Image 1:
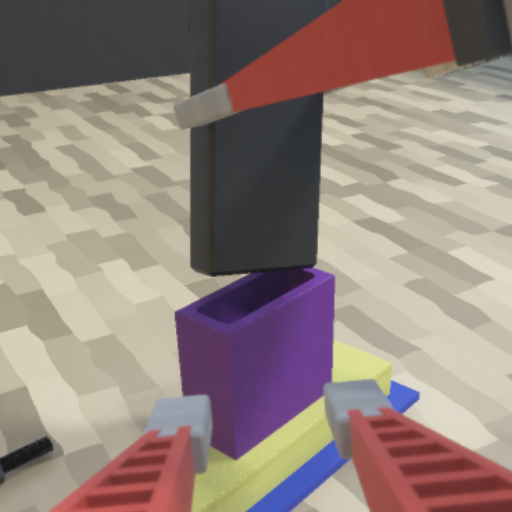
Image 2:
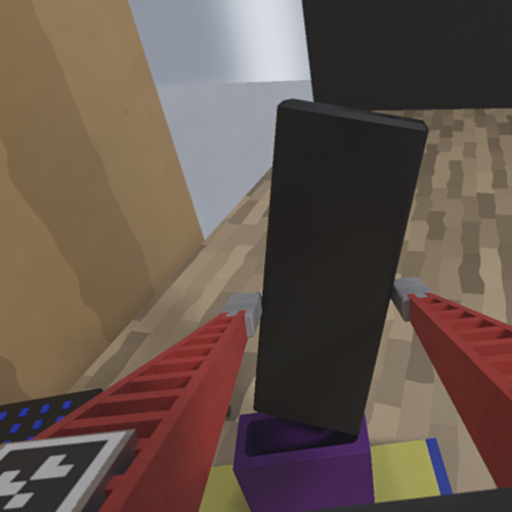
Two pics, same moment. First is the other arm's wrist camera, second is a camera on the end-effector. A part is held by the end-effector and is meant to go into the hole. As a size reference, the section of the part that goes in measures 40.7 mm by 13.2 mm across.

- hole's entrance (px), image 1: (258, 291)
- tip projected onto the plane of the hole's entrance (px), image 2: (310, 420)
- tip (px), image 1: (255, 269)
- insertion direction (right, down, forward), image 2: [0.09, 0.82, 0.57]
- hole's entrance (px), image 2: (301, 431)
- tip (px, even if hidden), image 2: (308, 413)
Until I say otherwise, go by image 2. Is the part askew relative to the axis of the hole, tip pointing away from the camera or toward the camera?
toward
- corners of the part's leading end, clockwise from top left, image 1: (194, 271), (293, 263), (312, 268), (211, 276)
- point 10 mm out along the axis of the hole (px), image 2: (297, 415)
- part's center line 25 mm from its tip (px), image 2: (316, 360)
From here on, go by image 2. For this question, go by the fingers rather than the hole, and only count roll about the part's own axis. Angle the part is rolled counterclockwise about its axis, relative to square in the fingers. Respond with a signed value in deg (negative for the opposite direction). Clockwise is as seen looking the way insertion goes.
-14
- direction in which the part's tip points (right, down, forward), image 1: [-0.03, 0.97, 0.24]
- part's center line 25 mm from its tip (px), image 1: (257, 188)
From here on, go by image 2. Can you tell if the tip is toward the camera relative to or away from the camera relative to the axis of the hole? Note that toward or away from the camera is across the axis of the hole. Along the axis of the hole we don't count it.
away
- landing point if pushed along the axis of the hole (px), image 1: (255, 284)
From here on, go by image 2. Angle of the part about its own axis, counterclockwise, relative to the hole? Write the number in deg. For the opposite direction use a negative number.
-14
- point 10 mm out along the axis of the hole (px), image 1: (257, 262)
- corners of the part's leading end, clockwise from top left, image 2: (265, 392), (358, 414), (355, 435), (256, 411)
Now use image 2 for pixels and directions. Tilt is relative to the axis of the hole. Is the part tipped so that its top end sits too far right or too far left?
right
